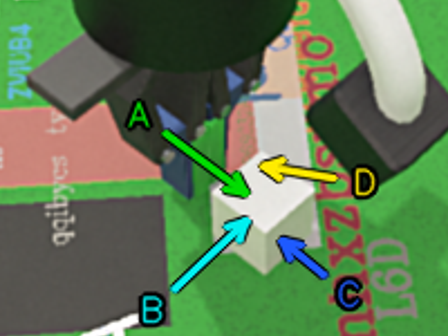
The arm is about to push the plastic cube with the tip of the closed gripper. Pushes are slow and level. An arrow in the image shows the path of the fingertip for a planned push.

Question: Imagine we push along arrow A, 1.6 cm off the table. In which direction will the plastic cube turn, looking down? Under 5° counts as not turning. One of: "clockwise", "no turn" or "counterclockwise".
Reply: no turn
